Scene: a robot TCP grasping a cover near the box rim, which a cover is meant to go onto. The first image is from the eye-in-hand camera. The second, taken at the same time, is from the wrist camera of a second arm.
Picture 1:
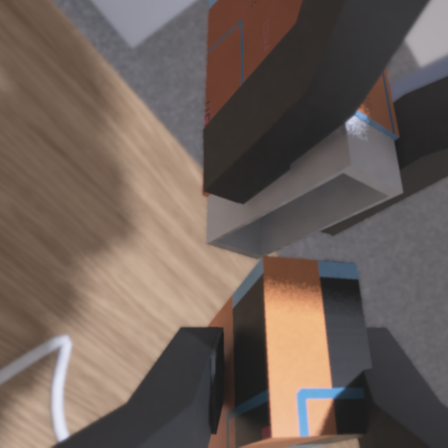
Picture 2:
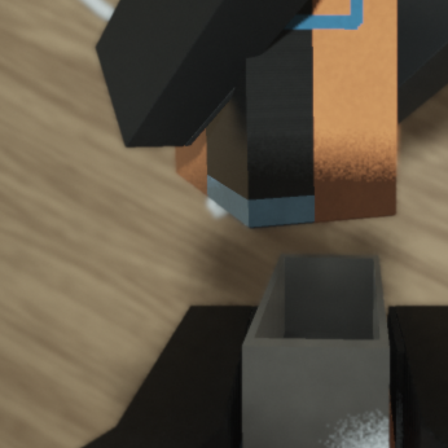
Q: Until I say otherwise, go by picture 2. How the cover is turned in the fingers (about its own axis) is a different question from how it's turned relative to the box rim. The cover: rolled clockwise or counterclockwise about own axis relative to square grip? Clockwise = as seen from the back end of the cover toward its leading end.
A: clockwise
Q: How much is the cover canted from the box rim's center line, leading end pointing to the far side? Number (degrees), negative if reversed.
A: +1
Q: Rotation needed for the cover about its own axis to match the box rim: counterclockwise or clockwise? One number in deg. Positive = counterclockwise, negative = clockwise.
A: -23
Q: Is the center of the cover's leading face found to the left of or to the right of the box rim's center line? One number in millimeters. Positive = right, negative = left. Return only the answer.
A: -7
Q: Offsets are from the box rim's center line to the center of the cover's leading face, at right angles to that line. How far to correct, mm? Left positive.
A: -7 mm
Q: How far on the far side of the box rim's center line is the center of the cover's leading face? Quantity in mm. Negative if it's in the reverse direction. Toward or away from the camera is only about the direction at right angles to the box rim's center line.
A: +17
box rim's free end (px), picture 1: (296, 220)
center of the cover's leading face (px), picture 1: (272, 297)
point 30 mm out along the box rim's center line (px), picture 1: (306, 384)
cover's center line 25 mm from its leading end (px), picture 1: (279, 423)
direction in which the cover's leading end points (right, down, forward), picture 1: [-0.06, -0.88, 0.48]
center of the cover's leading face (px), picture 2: (269, 192)
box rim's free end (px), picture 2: (324, 291)
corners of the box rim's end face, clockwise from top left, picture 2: (280, 253), (379, 254), (389, 348), (242, 345)
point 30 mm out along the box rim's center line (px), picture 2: (324, 40)
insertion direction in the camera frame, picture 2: [0.00, 1.00, 0.08]
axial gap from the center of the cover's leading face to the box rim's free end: 9 mm
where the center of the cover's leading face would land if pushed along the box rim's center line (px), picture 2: (269, 258)
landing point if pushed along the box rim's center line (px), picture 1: (270, 257)
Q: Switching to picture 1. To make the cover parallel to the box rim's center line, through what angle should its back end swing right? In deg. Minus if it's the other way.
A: -1
